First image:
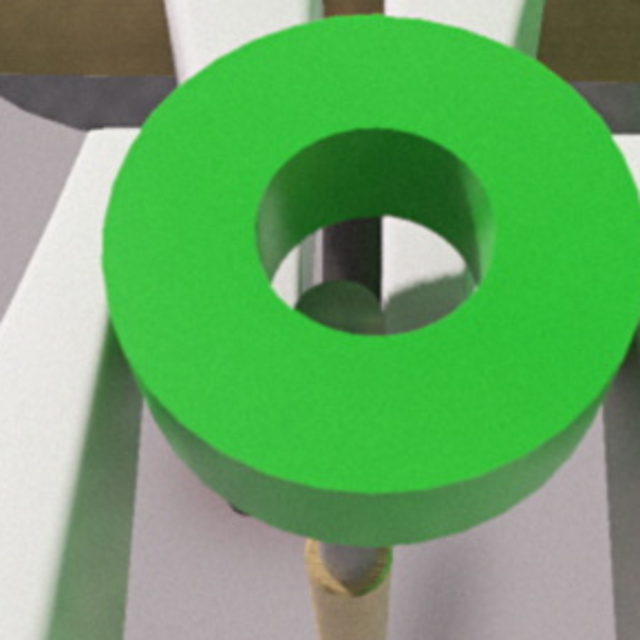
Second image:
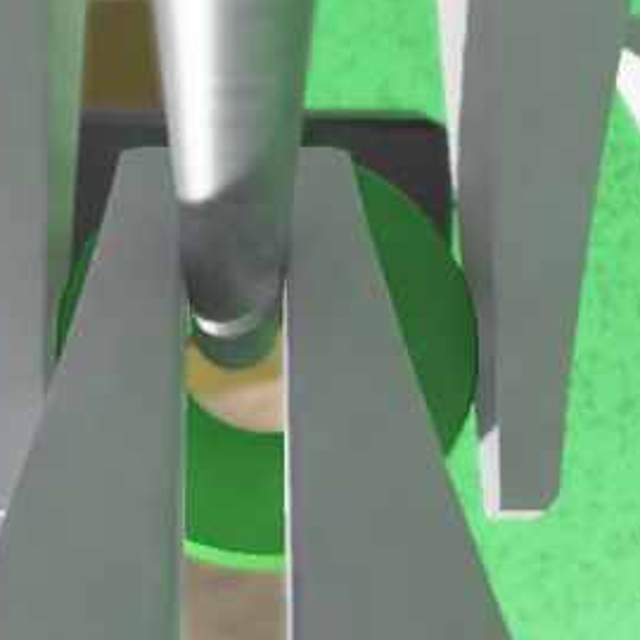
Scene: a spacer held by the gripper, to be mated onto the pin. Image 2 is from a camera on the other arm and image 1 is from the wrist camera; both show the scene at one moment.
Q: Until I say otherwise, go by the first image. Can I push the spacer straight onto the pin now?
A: Yes. It's lined up and straight, so push it straight on.
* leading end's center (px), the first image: (374, 308)
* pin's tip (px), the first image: (337, 321)
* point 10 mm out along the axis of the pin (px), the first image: (334, 256)
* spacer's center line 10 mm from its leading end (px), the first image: (374, 241)
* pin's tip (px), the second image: (235, 329)
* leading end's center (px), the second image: (267, 338)
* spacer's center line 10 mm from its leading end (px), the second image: (264, 368)
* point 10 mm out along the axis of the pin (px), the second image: (235, 359)
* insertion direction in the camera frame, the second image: [0.00, -0.33, -0.95]
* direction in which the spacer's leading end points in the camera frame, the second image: [0.00, -0.33, -0.95]
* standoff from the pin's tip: 1.4 mm
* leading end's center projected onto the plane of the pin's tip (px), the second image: (267, 334)
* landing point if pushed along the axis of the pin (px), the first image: (373, 317)

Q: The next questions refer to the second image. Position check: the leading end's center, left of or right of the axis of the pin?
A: right

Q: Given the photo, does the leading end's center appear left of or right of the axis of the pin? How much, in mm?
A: right, 2.7 mm
